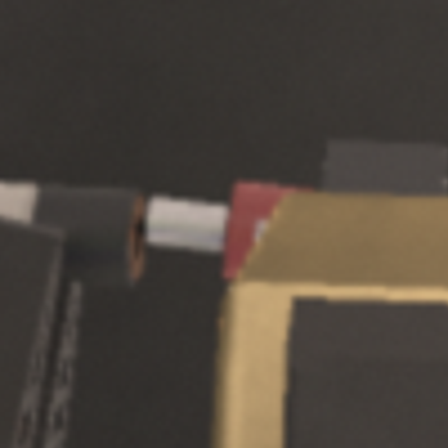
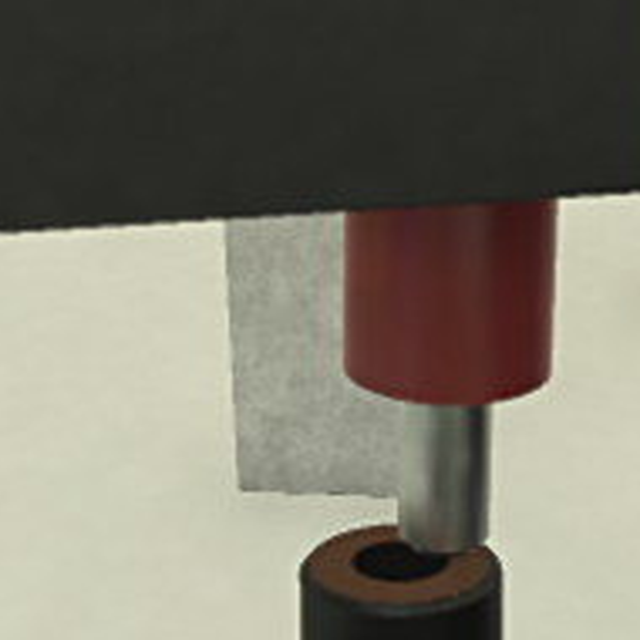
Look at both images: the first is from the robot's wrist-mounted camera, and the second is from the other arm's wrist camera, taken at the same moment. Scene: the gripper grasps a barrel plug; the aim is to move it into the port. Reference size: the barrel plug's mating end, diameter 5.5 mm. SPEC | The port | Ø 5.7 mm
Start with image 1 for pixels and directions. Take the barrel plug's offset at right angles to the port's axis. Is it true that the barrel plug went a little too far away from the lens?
Yes

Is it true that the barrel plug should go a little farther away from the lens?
No

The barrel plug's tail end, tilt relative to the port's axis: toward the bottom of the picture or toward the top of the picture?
Down

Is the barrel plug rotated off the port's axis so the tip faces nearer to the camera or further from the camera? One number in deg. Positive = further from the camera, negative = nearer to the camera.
-2.6

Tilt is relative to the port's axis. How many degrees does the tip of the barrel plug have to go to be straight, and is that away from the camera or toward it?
2.6°, away from the camera
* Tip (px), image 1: [143, 219]
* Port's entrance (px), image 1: [137, 237]
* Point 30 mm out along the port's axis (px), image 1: [381, 246]
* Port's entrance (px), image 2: [400, 561]
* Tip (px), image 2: [443, 541]
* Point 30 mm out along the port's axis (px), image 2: [392, 40]
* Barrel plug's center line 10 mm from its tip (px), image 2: [446, 381]
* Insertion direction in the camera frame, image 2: [0.01, 1.00, 0.09]
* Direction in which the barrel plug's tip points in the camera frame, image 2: [-0.01, 0.98, 0.18]
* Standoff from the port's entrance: 0 mm
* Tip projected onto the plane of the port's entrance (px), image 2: [443, 547]
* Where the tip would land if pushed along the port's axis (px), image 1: [141, 219]

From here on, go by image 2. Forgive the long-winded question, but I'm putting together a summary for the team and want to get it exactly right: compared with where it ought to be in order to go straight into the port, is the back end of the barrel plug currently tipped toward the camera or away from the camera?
Toward

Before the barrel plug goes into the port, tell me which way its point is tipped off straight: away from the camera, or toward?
Away
